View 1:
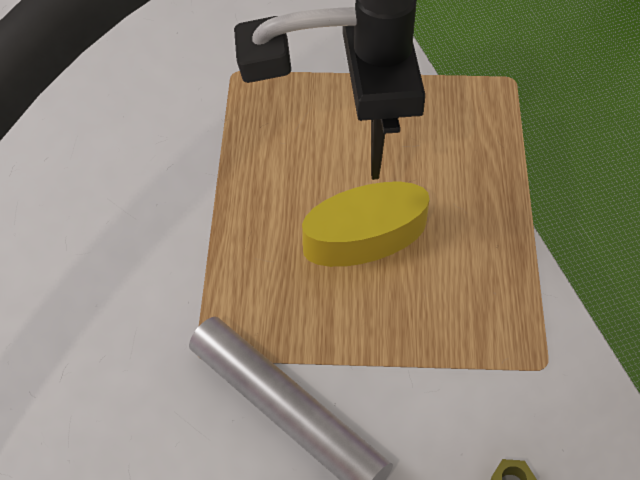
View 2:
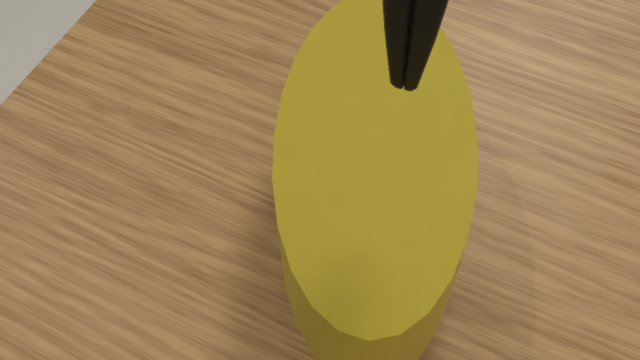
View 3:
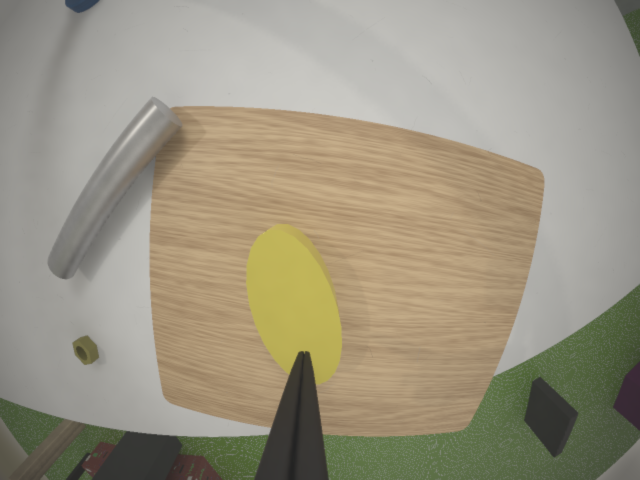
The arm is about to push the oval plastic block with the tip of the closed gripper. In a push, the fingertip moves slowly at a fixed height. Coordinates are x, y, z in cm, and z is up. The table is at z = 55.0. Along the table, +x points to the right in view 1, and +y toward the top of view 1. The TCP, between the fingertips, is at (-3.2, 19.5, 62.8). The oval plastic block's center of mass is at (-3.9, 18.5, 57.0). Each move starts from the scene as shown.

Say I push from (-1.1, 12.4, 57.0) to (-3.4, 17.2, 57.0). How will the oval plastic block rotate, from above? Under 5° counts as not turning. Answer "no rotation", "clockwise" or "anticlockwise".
no rotation

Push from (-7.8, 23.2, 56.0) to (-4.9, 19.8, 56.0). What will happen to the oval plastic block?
It slides along with almost no turn.

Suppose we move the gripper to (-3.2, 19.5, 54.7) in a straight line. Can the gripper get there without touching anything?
No.

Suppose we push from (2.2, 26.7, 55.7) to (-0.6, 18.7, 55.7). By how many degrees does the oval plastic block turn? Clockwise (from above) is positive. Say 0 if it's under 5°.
23

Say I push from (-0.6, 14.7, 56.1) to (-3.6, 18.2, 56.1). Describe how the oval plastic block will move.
It slides along with almost no turn.

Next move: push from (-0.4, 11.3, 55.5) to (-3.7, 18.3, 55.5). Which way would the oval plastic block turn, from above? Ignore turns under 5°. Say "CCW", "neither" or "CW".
neither

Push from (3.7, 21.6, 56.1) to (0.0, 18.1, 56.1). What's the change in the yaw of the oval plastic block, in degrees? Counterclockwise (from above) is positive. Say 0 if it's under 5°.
-12

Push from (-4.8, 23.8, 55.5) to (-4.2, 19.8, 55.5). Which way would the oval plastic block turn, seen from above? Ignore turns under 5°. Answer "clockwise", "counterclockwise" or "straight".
straight

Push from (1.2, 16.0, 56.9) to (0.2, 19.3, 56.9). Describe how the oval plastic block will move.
It slides, and turns counterclockwise by about 15° (seen from above).

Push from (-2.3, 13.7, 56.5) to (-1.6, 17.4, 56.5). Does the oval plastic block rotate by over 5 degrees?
Yes.
